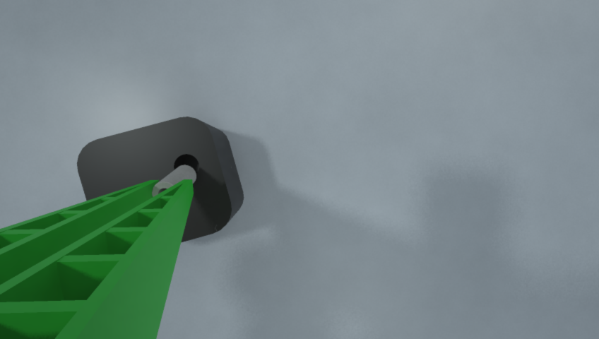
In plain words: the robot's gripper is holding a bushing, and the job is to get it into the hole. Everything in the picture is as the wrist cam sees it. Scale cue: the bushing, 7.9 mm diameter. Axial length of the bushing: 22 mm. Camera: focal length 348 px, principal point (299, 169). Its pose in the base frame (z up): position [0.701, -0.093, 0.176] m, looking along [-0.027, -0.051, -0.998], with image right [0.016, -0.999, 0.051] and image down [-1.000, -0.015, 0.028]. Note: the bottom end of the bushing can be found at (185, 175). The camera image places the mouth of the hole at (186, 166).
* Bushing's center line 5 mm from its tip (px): (181, 179)
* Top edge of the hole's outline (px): (184, 154)
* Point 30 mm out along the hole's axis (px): (158, 168)
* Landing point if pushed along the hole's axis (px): (188, 175)
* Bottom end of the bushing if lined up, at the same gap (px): (182, 166)
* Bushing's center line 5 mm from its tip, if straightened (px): (181, 176)

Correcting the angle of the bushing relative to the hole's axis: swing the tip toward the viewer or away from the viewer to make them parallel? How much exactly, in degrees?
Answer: 3° away

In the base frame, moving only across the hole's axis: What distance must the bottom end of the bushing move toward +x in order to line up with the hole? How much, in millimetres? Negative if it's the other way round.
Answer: +3.2

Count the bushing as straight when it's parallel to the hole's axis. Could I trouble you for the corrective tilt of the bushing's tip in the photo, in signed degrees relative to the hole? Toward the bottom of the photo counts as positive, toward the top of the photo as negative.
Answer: +12°

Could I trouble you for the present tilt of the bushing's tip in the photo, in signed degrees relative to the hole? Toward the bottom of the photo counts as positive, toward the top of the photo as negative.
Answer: -12°

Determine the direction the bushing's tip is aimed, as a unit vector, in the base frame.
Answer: [0.22, -0.02, -0.98]

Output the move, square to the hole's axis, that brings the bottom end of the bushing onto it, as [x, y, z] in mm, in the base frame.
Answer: [3.2, 0.9, 0.0]

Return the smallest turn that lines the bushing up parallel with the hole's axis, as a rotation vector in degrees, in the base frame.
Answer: [1, 13, 0]
